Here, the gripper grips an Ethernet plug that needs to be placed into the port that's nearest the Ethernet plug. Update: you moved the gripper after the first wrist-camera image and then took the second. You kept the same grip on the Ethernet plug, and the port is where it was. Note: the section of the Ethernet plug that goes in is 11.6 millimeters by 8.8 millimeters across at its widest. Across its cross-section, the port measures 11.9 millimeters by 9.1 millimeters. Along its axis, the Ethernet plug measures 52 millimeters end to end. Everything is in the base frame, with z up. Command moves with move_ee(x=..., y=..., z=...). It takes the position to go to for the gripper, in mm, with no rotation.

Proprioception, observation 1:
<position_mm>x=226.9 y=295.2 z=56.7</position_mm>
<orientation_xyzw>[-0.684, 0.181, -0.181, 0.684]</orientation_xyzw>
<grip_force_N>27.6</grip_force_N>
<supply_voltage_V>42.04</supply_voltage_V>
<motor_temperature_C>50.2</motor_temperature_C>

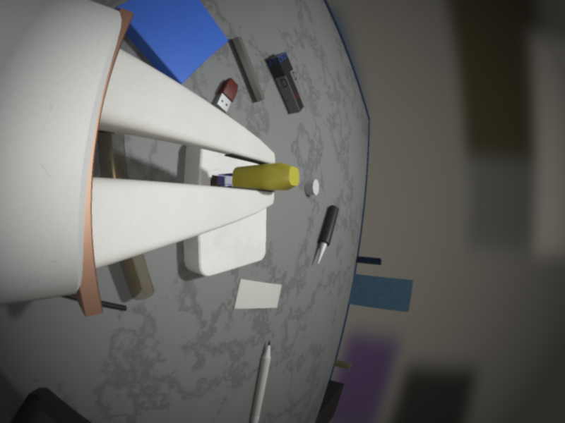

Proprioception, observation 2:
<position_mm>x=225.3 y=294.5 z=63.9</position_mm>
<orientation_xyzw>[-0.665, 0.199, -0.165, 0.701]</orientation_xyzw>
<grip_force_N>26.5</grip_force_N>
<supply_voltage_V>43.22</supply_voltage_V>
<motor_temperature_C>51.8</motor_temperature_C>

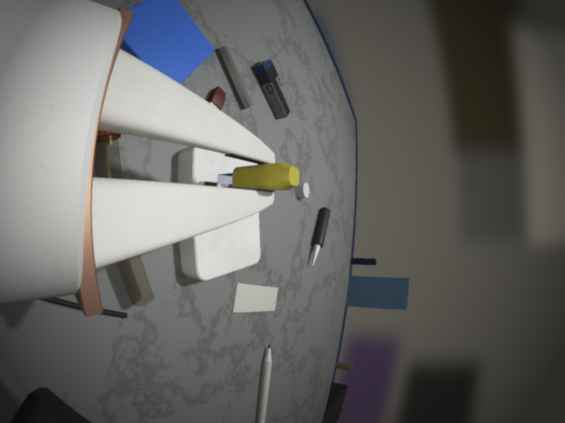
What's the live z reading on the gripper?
63.9
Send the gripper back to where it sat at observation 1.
move_ee(x=226.9, y=295.2, z=56.7)
